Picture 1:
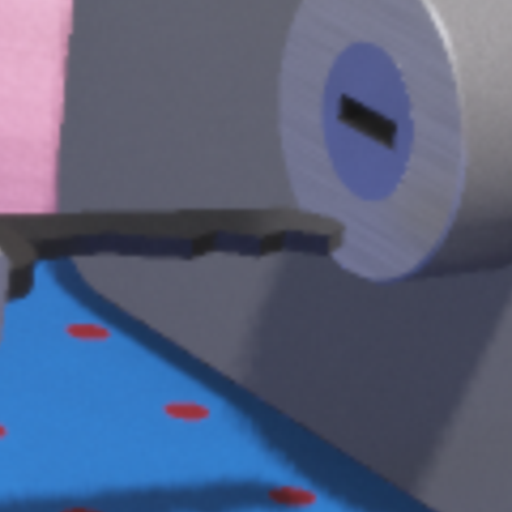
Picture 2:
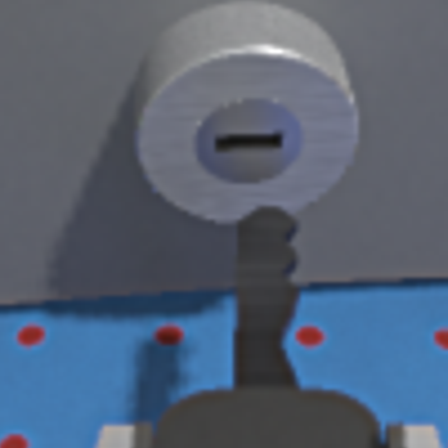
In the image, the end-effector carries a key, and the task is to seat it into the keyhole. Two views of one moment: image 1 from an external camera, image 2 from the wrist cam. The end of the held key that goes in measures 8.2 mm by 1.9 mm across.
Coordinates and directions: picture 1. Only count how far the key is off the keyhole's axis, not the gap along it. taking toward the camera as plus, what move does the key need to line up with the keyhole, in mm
+1 mm
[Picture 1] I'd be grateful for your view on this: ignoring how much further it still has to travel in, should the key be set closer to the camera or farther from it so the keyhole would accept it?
closer
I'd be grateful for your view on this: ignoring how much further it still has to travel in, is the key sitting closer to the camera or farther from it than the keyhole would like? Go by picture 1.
farther
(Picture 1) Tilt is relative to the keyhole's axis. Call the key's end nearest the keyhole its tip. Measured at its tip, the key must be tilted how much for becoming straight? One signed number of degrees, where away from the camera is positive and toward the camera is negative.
+5°
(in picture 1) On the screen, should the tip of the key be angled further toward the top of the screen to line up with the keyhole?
Yes
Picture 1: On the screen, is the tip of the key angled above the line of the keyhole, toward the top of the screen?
No
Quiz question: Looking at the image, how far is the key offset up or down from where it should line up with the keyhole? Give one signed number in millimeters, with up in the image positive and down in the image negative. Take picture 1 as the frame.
-9 mm
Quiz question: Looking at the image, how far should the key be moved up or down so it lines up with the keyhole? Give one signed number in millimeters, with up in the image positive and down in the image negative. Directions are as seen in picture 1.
+9 mm
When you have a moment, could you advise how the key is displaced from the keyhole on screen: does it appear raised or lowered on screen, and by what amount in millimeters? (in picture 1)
Lowered, 9 mm
